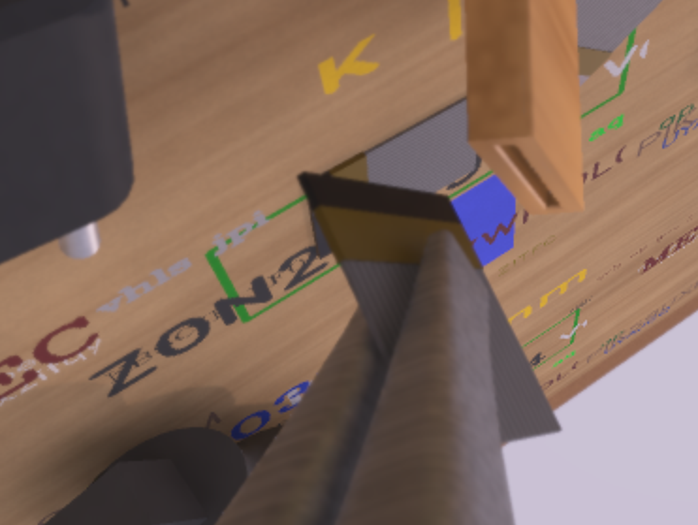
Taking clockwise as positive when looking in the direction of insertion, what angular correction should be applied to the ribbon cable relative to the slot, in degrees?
17°
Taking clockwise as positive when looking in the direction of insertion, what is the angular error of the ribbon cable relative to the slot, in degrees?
-17°
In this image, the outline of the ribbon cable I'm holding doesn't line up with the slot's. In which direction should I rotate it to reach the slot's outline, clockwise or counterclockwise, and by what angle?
Clockwise, 17°.
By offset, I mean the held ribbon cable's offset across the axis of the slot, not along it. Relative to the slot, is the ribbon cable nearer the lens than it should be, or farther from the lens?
Nearer
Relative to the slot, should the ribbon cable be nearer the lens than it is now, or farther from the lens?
Farther
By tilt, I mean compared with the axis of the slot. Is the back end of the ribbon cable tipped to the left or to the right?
right
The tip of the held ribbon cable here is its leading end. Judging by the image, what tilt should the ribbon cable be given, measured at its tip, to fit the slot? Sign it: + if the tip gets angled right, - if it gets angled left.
24°
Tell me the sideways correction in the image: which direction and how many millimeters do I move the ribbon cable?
Right, 16.9 mm
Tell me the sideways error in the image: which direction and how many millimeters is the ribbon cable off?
Left, 16.9 mm
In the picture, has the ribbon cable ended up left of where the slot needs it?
Yes
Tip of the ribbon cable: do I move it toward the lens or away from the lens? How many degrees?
Toward the lens, 6°
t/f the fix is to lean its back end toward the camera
false
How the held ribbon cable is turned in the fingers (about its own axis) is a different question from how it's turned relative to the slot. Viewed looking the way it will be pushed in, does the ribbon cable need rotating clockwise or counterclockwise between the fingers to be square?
clockwise
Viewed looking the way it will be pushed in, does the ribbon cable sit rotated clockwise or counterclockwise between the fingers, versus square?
counterclockwise
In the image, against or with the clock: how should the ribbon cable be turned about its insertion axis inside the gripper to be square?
with the clock
